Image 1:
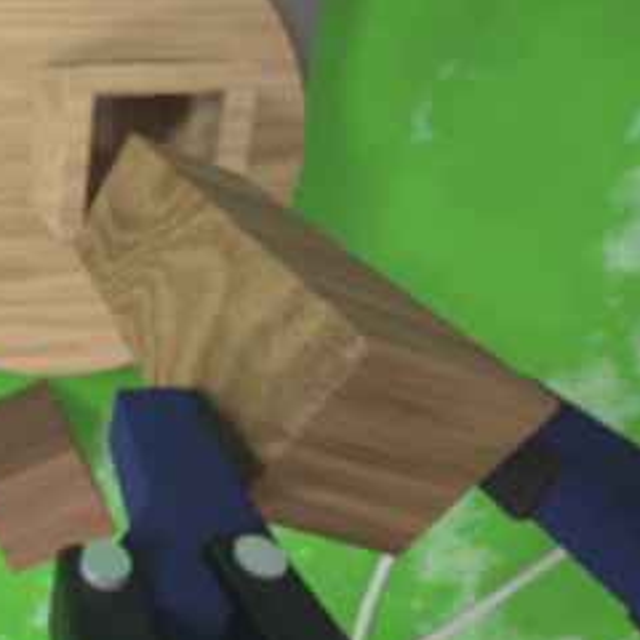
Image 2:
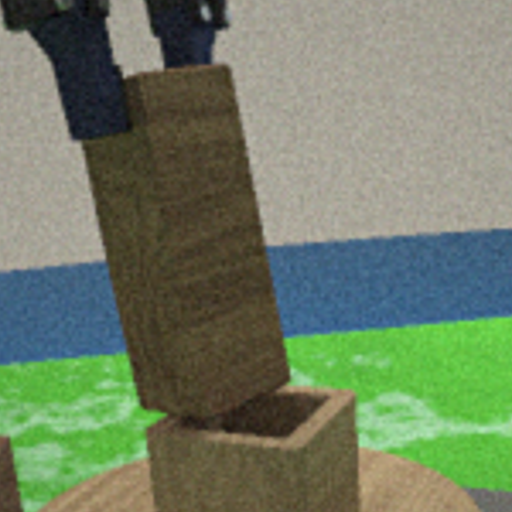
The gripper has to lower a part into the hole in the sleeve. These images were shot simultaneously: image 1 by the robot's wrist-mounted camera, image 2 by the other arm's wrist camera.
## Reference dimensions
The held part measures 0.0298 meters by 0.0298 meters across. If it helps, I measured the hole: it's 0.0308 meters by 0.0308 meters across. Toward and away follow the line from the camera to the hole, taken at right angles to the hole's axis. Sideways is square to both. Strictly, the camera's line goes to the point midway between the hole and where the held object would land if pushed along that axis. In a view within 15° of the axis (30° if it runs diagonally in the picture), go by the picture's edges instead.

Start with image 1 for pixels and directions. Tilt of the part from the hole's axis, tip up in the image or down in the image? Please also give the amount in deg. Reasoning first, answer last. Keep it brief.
Tip at [153, 208]
50 mm back along its center line: [248, 314]
If it were straight, that would be at [256, 278]
The difference has a component of 35.8 px down in the image
At about 5.97 px/mm, that's 35.8 / 5.97 = 6.0 mm
Its rear end leans asin(6.0 / 50) = 7° that way, so its tip points up in the image
Final answer: up, 7°
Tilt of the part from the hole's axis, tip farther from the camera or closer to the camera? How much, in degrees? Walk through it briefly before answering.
If it were straight, the part would be seen about 25° from end-on
It's seen about 30° from end-on
Its rear end leans 30 - 25 = 5° farther from the camera, so its tip points closer to the camera
Final answer: closer, 5°
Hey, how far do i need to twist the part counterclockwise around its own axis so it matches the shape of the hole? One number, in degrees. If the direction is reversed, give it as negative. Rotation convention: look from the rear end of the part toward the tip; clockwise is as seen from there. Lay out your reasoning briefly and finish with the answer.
Across its tip, its midline runs from [125, 256] to [182, 157]
Matched to the hole, that would run from [144, 258] to [162, 153]
So it's rolled about 21° clockwise
Final answer: +21
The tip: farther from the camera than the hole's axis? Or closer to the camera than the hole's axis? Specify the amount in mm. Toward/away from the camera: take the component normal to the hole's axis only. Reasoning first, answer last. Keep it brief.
Image 1: tip at [153, 208], hole at [155, 160]
Image 2: tip at [216, 397], hole at [254, 410]
Let g be the gap along the axis, d the offset away from image 1's camera, and s the offset downward in image 1
s ≈ 9.9 mm
In image 1 it looks 5.3 mm out along the axis: 0.39 g + 0.92 d - 0.07 s = 5.3
In image 2 it looks 4.2 mm out along the axis: 0.94 g - 0.19 d + 0.28 s = 4.2
Solving: g = 2.6 mm, d = 5.4 mm
Final answer: farther, 5.4 mm
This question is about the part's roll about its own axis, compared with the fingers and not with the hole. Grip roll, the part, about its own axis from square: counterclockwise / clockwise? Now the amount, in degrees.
clockwise, 21°
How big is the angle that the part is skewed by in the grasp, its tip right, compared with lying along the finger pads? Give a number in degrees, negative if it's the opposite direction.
0
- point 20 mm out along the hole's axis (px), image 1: [188, 176]
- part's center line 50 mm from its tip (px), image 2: [177, 216]
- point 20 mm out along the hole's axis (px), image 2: [248, 338]
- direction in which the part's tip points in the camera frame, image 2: [0.19, 0.96, 0.21]
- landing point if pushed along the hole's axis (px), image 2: [216, 406]
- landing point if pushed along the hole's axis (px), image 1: [149, 206]
